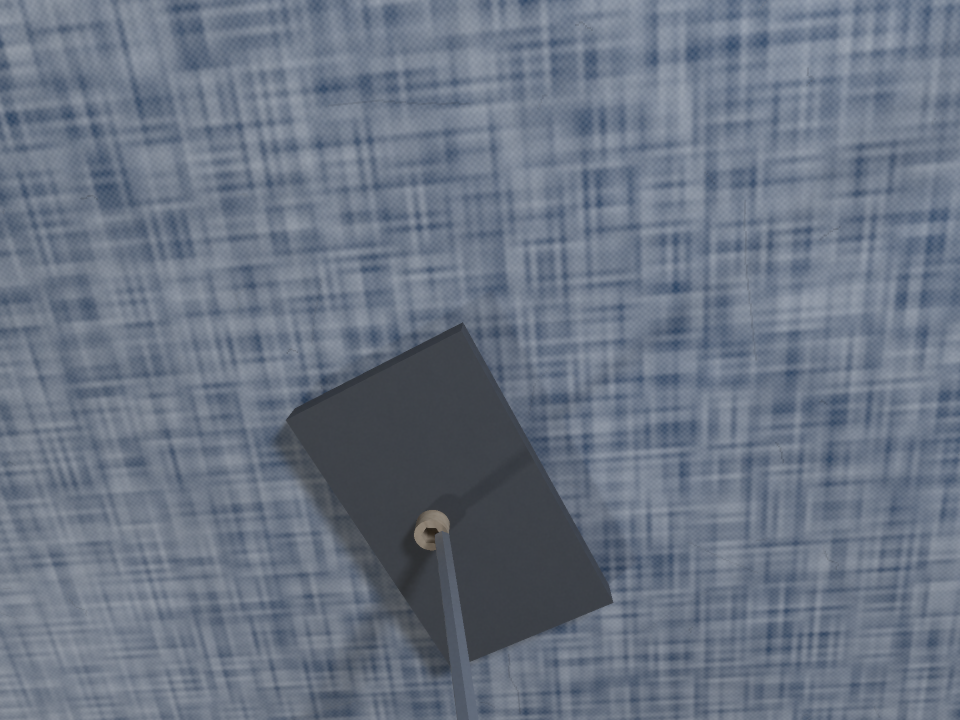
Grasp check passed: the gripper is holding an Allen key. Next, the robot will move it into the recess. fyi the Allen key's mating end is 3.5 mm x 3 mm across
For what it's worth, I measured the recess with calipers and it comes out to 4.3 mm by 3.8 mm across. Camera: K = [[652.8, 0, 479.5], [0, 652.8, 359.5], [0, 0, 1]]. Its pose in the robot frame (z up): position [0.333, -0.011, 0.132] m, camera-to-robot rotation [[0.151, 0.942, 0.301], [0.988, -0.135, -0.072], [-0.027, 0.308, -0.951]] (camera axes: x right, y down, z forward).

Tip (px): [441, 537]
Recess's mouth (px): [431, 535]
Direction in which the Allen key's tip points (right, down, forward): [-0.14, -0.35, 0.93]
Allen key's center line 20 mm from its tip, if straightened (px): [432, 598]
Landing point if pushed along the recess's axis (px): [442, 533]

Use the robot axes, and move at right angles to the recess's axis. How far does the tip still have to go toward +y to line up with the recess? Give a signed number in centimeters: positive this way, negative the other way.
-0.25

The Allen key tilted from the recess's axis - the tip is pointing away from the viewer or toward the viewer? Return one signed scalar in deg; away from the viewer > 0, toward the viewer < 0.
-1

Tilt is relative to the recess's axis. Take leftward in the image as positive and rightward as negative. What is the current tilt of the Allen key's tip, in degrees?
10°

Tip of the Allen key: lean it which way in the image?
Right

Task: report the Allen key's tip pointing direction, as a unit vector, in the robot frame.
[-0.07, -0.16, -0.99]

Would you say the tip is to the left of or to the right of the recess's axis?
Right

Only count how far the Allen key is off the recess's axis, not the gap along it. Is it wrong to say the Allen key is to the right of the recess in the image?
No

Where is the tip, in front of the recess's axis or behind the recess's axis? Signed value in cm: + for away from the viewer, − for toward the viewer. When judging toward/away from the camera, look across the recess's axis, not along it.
-0.09

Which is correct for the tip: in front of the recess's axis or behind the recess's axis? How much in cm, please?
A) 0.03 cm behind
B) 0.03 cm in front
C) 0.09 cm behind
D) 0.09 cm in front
D

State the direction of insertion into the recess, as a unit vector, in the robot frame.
[0.00, 0.00, -1.00]
